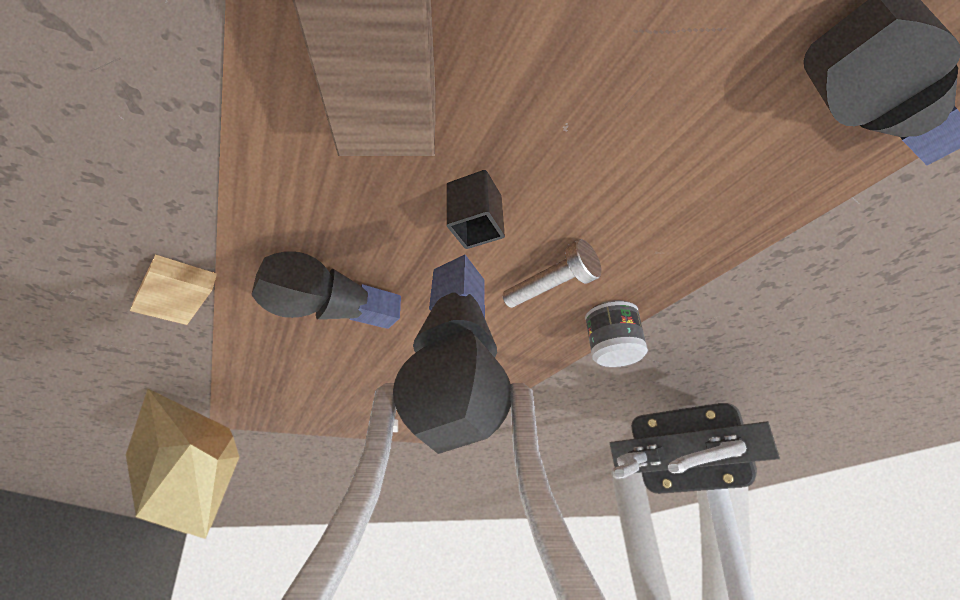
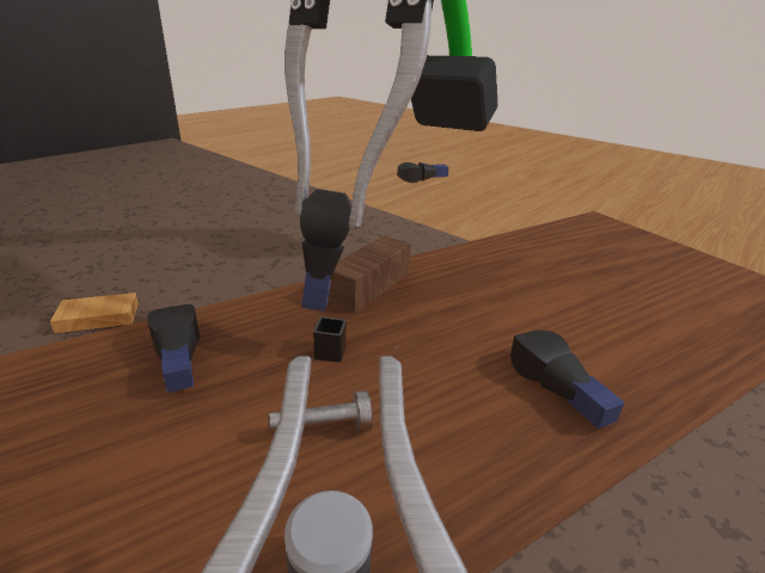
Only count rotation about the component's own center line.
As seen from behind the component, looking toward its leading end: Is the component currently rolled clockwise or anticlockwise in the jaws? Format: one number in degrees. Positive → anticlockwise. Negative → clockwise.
30
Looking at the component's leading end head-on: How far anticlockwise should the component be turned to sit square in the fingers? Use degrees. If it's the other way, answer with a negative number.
30
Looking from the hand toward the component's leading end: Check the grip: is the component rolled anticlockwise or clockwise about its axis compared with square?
Anticlockwise
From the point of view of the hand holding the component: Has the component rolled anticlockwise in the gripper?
Yes
